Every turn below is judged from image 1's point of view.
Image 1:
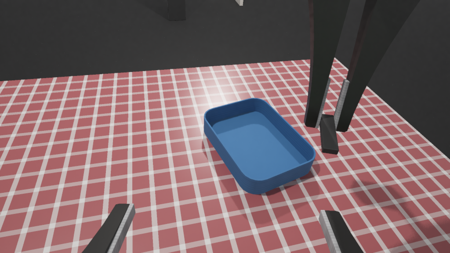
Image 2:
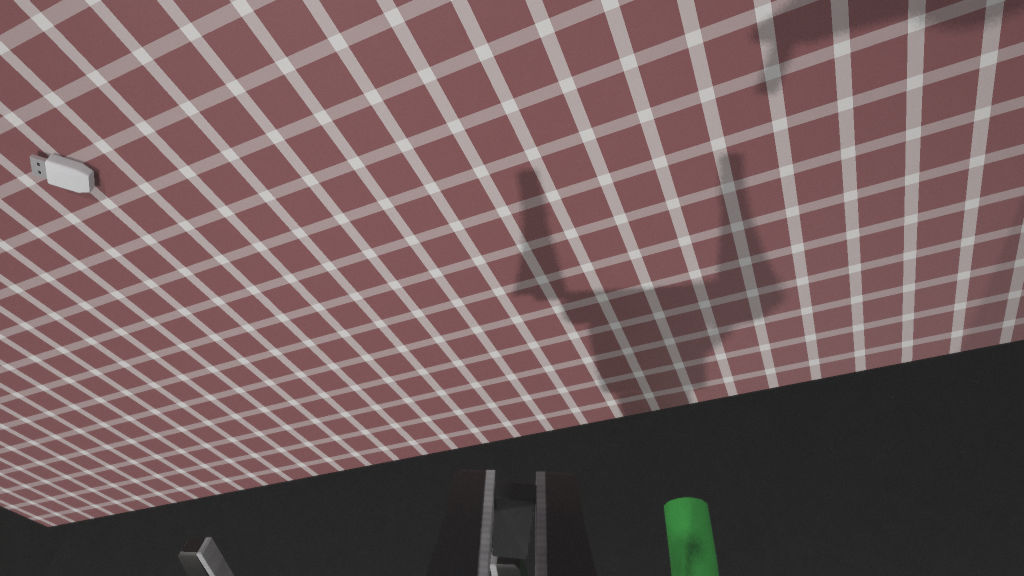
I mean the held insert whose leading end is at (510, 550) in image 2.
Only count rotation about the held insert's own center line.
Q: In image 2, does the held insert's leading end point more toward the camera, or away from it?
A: away

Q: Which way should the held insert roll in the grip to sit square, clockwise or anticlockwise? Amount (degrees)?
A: clockwise, 3°

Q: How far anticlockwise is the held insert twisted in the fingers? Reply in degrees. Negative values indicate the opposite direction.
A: +3
